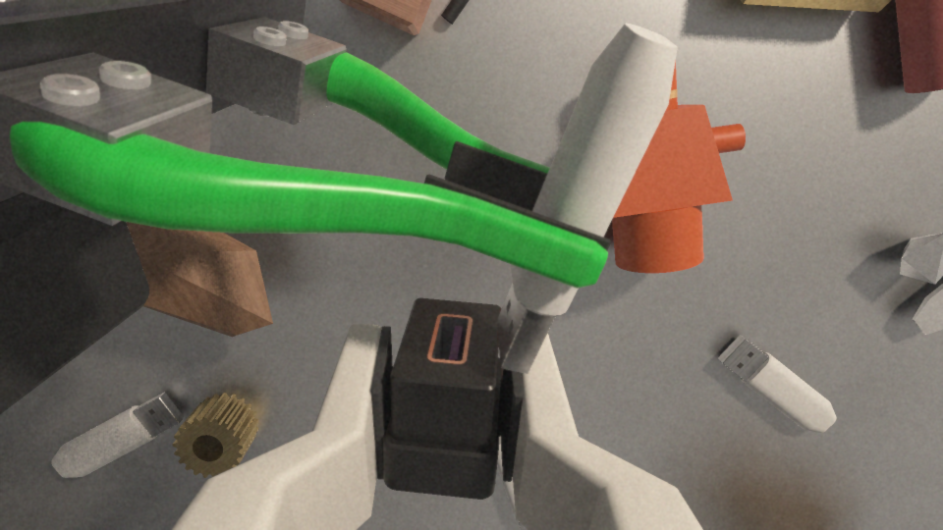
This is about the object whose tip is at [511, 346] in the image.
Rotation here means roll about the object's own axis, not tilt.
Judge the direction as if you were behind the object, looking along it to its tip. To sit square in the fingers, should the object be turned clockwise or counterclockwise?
clockwise

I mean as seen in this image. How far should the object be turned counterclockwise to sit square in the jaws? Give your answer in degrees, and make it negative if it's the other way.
-14

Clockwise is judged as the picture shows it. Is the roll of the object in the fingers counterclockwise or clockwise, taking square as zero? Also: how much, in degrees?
14 degrees counterclockwise

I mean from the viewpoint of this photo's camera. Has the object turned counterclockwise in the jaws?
yes
